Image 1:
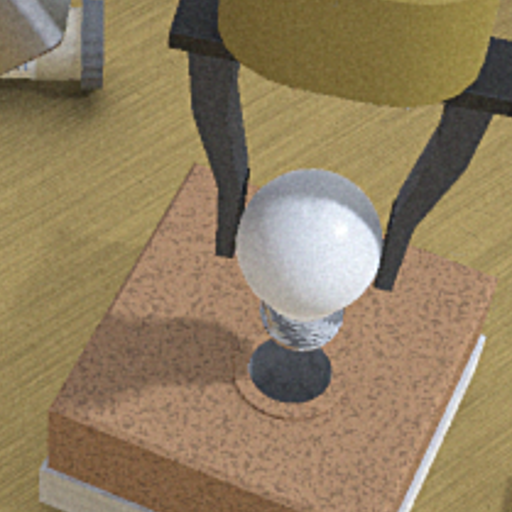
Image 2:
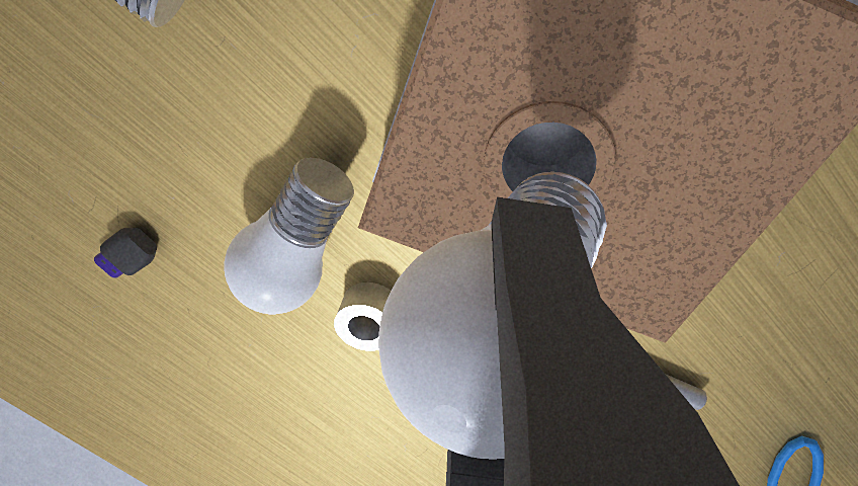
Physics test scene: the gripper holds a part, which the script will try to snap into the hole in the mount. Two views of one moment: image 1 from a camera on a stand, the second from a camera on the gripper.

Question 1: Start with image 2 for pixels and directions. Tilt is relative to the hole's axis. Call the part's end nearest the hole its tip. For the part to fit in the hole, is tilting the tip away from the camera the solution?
No

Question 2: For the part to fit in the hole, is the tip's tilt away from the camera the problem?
Yes

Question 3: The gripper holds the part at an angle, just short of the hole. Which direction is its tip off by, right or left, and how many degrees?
Right, 15 degrees

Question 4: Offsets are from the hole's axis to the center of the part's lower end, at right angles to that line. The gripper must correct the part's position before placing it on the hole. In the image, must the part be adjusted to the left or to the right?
To the left
